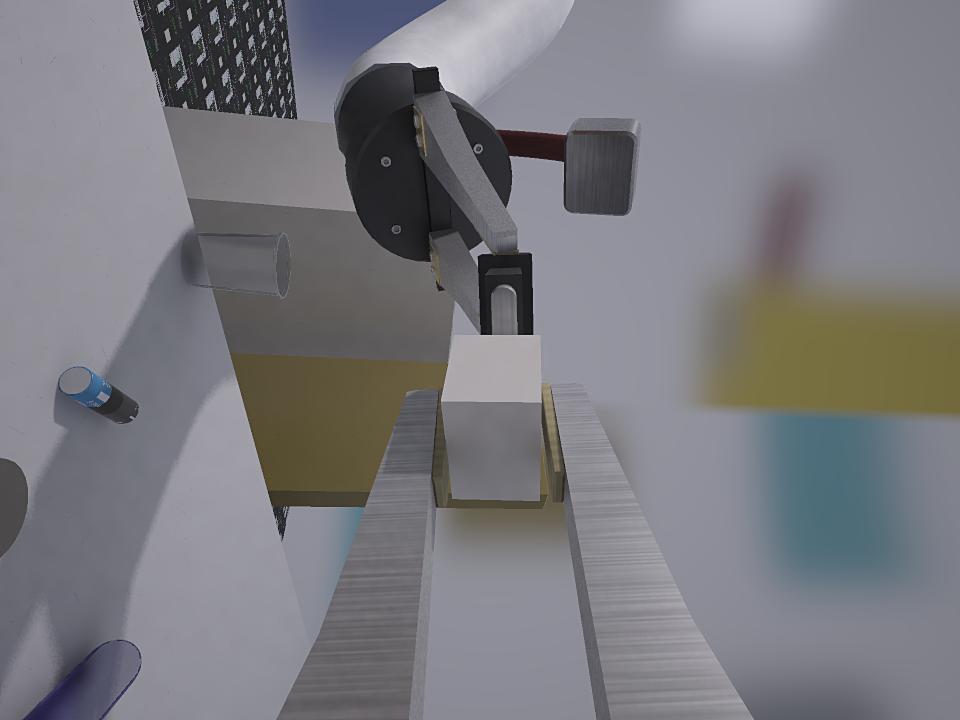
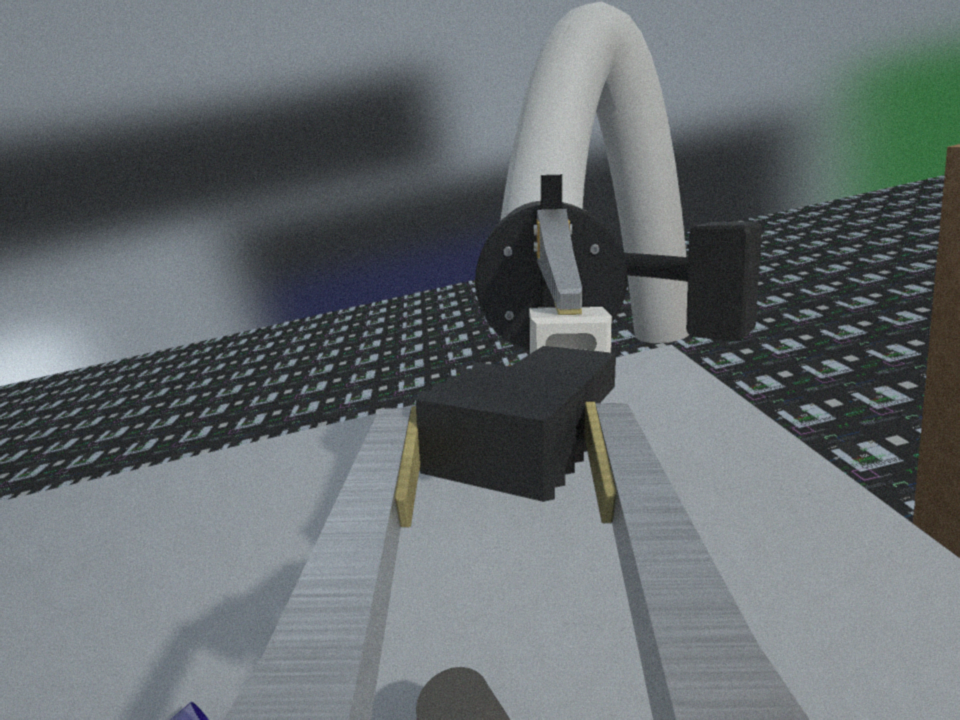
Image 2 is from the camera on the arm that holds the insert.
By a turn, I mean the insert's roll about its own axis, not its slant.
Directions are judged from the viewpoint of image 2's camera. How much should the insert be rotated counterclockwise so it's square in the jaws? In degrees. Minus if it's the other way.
1
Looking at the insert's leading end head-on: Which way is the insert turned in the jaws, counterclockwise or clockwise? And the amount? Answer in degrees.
counterclockwise, 1°
